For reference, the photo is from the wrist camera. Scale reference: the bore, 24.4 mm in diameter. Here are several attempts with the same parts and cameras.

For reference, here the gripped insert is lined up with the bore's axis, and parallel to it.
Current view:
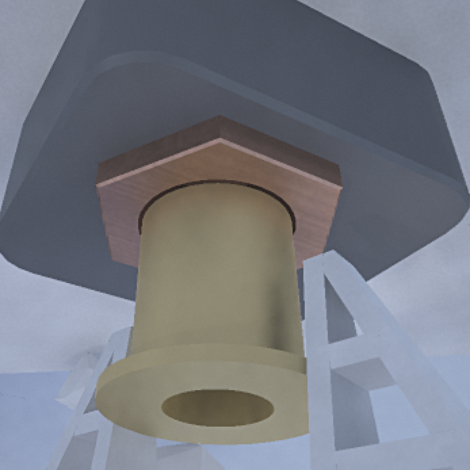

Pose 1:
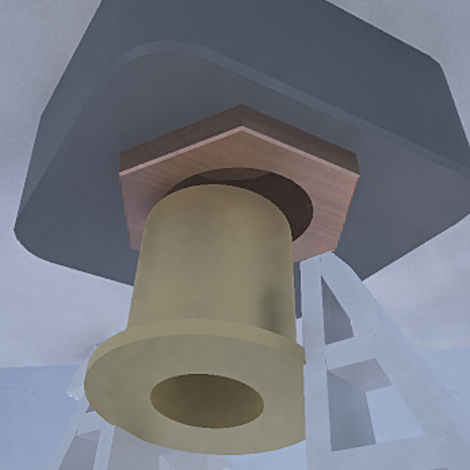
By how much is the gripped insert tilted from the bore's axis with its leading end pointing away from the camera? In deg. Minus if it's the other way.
8
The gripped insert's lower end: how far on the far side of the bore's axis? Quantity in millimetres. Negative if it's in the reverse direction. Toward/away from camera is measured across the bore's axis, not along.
1.3
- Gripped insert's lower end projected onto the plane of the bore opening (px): (216, 221)
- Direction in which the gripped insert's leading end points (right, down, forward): [0.10, -0.69, 0.71]
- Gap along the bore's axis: 3.0 mm

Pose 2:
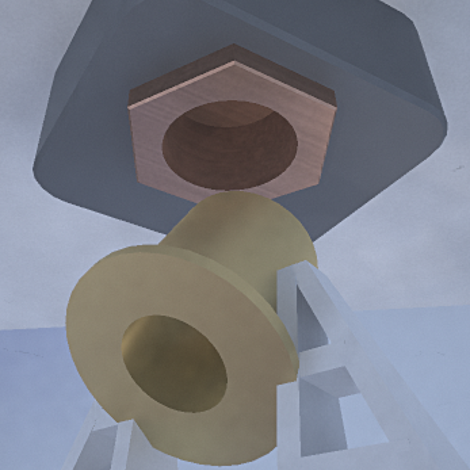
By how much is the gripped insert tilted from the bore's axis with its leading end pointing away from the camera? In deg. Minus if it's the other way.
28
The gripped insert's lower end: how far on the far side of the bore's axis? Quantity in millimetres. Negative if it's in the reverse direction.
1.1
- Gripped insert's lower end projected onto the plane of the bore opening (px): (241, 153)
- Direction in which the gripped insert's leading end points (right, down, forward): [0.42, -0.38, 0.82]
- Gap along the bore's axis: 22.1 mm
